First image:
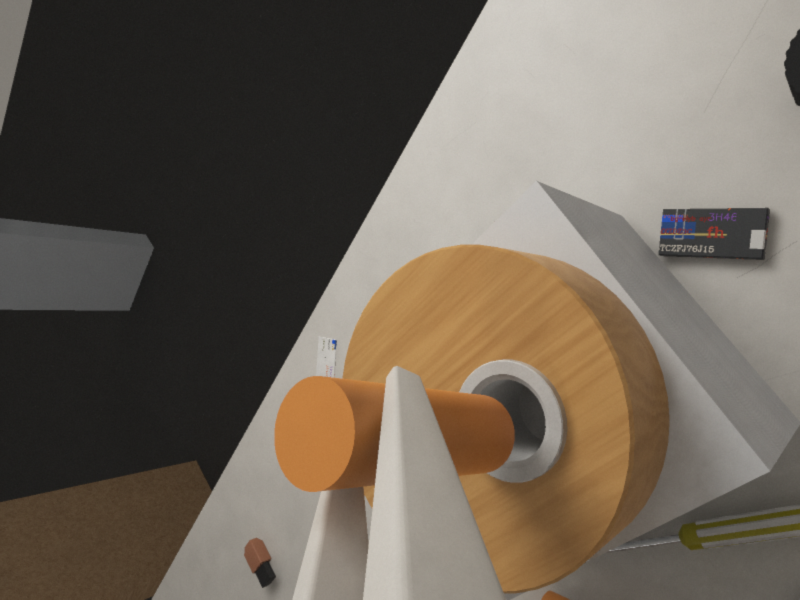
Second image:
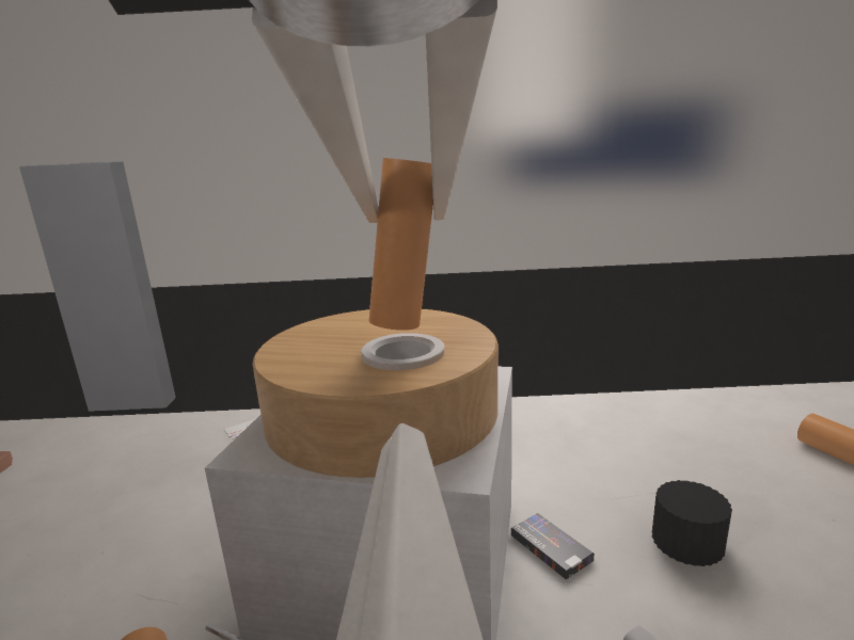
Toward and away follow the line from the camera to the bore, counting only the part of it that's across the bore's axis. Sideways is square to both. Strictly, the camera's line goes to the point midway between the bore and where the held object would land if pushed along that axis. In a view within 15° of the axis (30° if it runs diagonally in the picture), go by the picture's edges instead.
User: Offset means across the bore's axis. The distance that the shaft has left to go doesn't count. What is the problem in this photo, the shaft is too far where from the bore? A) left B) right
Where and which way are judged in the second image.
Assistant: A

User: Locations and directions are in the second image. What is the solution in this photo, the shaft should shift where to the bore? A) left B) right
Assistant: B

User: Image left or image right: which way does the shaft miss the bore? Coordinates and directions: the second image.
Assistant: Image left

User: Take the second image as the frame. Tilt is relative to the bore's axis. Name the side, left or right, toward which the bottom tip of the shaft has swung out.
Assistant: left

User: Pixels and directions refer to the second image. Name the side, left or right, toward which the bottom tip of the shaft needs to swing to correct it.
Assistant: right

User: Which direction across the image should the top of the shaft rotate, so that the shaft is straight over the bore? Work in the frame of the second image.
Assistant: Left

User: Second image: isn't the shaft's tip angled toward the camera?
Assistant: yes

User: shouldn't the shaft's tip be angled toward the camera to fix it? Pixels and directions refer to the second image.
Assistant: no
